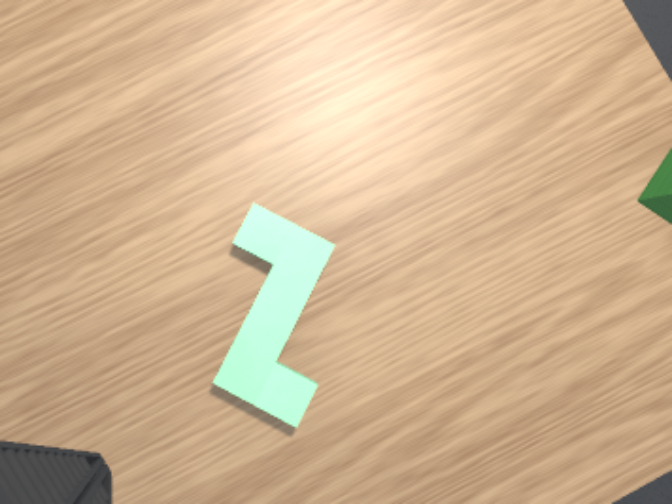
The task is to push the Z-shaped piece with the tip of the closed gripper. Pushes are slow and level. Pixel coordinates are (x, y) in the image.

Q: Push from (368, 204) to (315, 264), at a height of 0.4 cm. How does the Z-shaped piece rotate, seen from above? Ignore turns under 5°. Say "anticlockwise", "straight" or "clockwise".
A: straight
